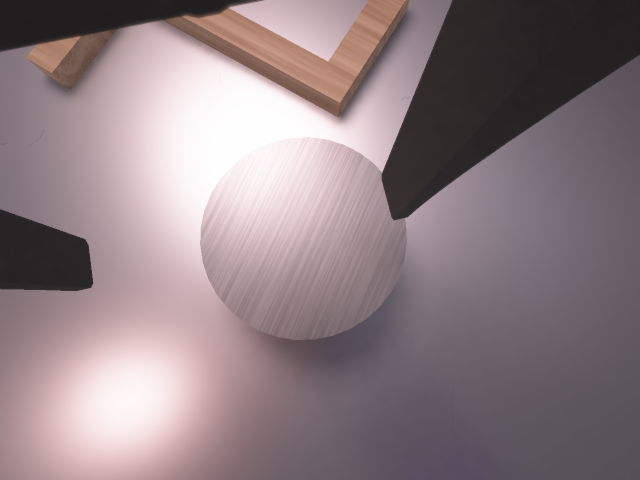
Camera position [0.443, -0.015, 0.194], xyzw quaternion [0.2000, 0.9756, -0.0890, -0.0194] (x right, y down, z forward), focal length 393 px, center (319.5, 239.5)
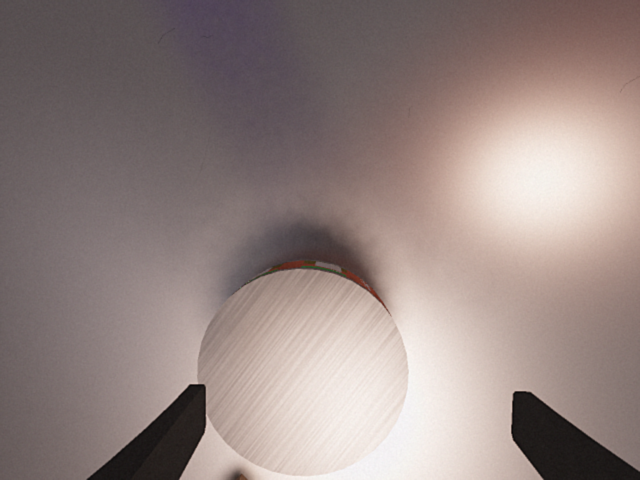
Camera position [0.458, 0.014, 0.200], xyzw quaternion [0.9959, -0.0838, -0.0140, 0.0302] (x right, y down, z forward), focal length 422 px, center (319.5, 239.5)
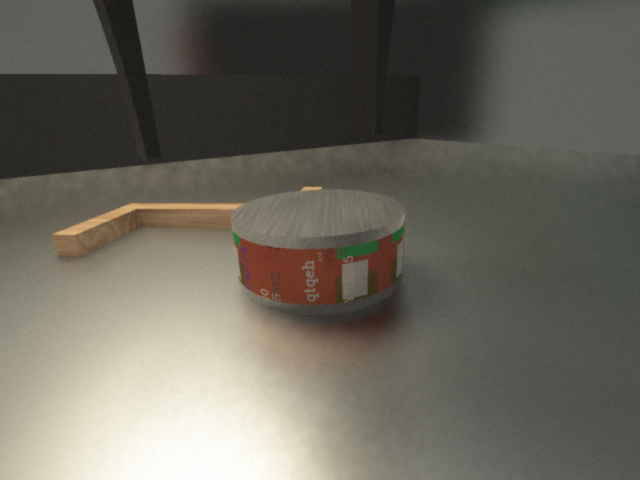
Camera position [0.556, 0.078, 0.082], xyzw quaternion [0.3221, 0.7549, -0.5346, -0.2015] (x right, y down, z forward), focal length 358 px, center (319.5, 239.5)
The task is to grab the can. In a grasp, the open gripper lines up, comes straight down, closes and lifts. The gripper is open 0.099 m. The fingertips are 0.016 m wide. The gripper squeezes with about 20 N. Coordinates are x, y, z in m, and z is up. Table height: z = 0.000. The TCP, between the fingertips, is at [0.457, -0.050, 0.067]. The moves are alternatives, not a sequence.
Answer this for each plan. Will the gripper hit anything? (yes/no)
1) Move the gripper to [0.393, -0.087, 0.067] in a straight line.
no
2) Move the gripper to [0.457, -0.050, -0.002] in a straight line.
yes
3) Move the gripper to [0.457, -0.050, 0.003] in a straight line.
yes
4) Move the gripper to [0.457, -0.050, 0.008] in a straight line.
yes
